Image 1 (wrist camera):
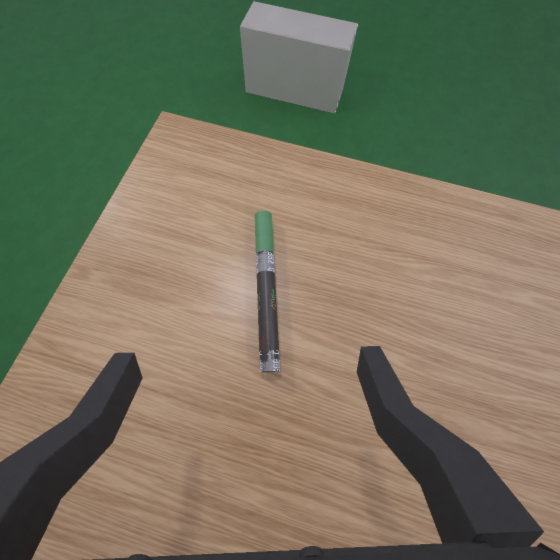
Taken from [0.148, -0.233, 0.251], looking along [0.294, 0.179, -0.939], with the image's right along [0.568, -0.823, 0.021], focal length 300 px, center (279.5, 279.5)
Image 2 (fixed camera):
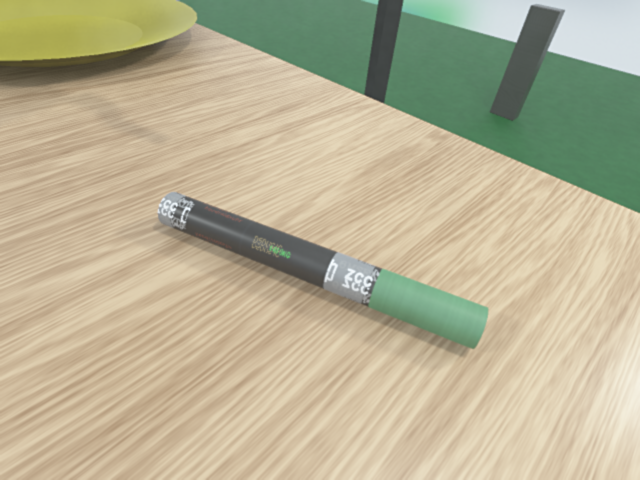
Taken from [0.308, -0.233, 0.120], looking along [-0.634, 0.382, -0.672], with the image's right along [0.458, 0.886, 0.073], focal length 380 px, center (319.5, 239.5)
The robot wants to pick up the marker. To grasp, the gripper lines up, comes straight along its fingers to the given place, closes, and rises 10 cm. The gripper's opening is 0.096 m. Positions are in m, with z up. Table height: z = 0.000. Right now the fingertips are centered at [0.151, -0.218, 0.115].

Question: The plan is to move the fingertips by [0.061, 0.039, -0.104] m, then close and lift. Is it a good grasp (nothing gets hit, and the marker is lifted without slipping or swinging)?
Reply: Yes.
